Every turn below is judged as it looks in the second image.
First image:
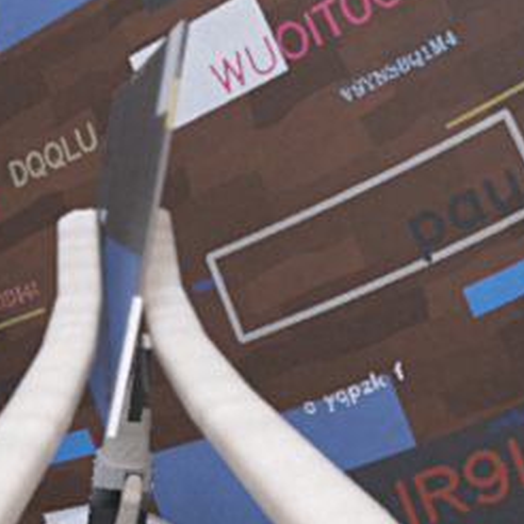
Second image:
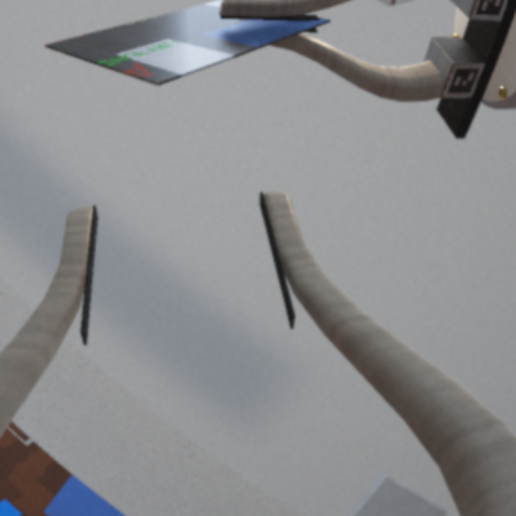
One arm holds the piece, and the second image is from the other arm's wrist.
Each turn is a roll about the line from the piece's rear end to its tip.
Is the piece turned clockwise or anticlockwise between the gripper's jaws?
Anticlockwise
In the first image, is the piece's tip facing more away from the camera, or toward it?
Away
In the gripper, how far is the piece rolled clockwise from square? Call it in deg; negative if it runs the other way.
-15
